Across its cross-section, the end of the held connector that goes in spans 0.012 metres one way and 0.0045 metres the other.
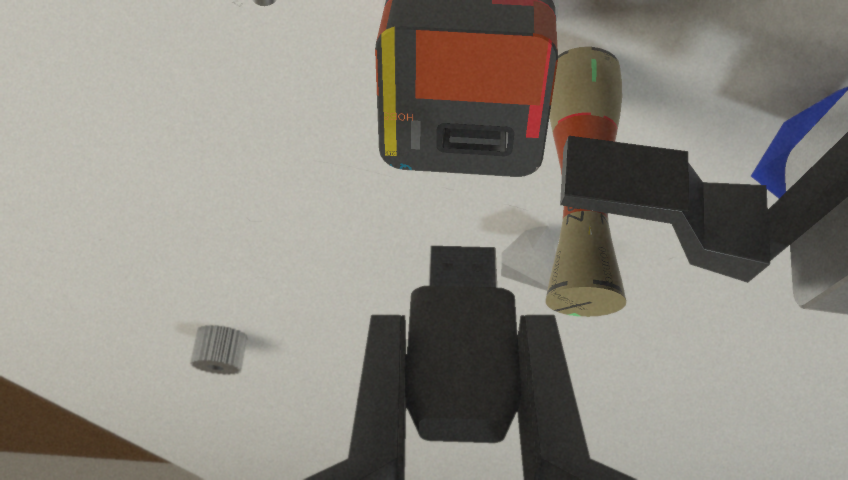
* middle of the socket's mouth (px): (474,139)
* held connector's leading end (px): (462,254)
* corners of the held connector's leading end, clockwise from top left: (430,244), (495,246), (494,263), (429,262)
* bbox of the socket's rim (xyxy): [442, 127, 508, 151]
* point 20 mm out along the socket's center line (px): (470,212)
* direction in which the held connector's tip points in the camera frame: [0.04, -0.68, 0.74]
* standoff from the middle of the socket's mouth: 0.0183 m
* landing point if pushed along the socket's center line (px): (467,188)
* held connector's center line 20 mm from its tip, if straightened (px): (456,340)
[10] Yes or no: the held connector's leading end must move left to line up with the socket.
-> no
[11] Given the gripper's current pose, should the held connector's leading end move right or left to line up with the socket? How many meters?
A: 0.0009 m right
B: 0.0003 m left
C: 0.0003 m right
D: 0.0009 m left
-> A
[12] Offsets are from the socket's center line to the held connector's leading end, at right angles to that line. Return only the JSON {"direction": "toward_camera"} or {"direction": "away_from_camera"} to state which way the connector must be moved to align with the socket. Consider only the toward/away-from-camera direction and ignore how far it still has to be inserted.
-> {"direction": "toward_camera"}
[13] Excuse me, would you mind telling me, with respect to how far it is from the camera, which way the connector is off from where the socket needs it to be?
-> Too far from the camera
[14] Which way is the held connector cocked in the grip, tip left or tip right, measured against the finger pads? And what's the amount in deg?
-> 2 degrees right
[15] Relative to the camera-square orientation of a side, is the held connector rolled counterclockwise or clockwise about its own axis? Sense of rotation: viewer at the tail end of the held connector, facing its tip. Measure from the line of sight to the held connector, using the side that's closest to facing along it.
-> clockwise
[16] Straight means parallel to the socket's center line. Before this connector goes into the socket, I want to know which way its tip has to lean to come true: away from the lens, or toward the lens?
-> Toward the lens
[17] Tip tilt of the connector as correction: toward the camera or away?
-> As correction, the tip should be tilted 3° toward the camera.
